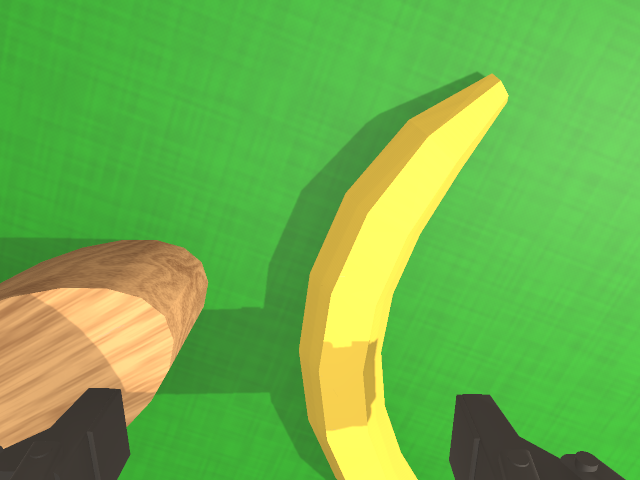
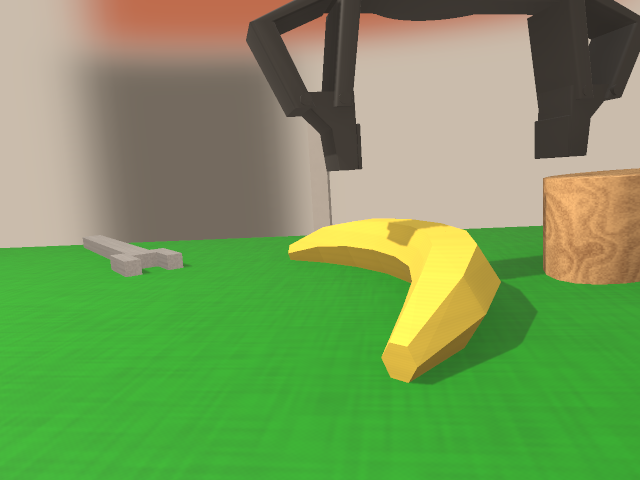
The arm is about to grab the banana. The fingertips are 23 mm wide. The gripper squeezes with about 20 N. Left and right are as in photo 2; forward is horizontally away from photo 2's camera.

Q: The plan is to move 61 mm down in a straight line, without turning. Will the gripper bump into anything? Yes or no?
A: Yes
